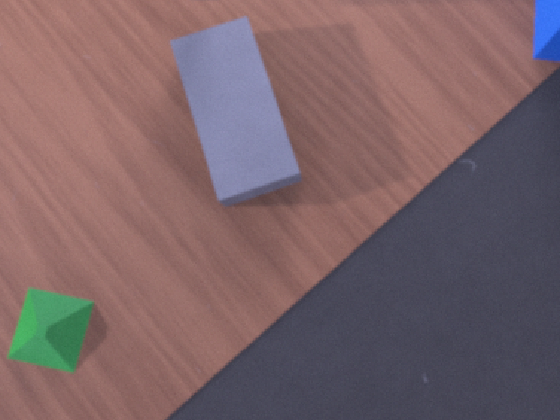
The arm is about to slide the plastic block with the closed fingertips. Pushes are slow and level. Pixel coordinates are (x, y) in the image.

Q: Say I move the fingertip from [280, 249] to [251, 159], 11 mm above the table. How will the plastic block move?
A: It slides along with almost no turn.

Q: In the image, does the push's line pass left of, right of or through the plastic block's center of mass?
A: Through it
